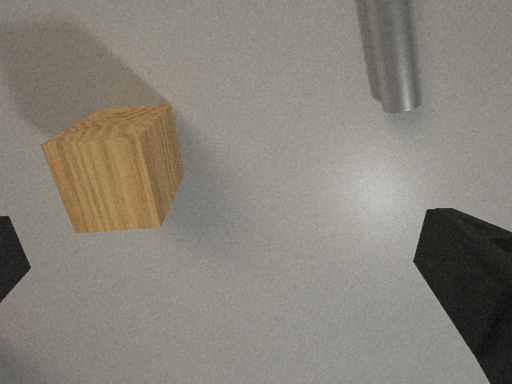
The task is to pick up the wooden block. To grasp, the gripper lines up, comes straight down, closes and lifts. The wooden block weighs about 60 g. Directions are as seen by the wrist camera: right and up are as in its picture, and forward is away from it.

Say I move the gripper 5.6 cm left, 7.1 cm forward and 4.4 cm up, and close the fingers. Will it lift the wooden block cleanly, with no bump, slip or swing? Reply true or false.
true

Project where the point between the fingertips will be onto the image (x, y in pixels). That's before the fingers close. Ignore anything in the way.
(119, 126)

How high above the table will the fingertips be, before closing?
3.0 cm

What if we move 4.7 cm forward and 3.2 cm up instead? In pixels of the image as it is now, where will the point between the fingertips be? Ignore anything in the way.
(232, 144)

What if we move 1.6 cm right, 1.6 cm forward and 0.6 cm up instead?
(276, 212)

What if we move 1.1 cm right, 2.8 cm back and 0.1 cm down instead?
(264, 267)
